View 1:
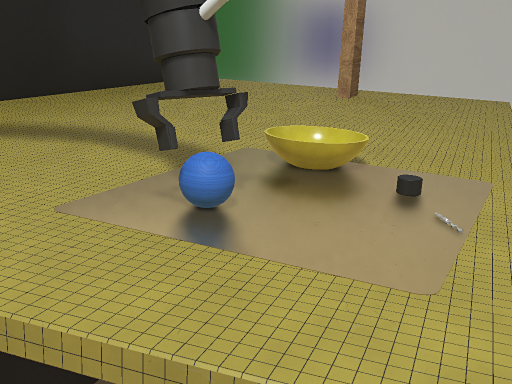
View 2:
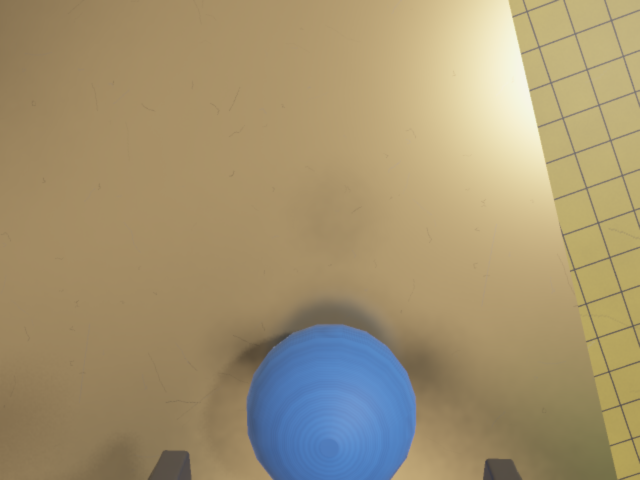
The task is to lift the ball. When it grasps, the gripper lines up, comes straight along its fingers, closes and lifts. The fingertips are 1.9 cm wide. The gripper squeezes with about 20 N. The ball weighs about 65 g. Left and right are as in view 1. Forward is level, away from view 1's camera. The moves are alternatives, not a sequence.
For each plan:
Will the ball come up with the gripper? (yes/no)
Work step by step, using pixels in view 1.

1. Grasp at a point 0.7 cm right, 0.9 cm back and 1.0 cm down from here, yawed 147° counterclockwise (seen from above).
Open fingertips: (167, 156) and (245, 156)
Their height above the table: 5.6 cm
Way in: clear.
The fingers overlap it by 0.3 cm from their tips.
They meet a corner or a slope.
That's too steep for friction to hold.
Answer: no

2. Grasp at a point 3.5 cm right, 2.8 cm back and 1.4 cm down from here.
Open fingertips: (204, 170) and (259, 160)
Their height above the table: 5.2 cm
Way in: clear.
Between the pads: nothing. They close 0.5 cm to the side of it.
Answer: no

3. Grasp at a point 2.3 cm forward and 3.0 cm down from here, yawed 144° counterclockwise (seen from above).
Open fingertips: (165, 168) and (239, 168)
Their height above the table: 3.6 cm
Way in: clear.
The fingers overlap it by 2.4 cm from their tips.
They meet a corner or a slope.
That's too steep for friction to hold.
Answer: no
